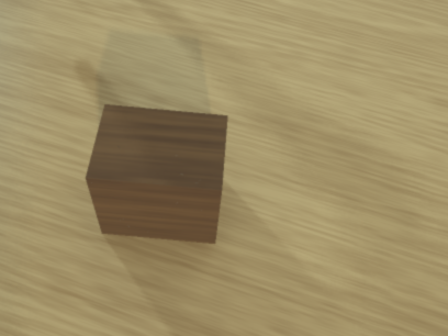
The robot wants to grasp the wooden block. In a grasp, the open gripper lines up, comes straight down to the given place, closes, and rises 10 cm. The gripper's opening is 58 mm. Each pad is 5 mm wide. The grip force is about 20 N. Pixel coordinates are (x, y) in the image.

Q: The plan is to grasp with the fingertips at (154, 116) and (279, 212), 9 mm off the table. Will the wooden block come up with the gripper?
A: No
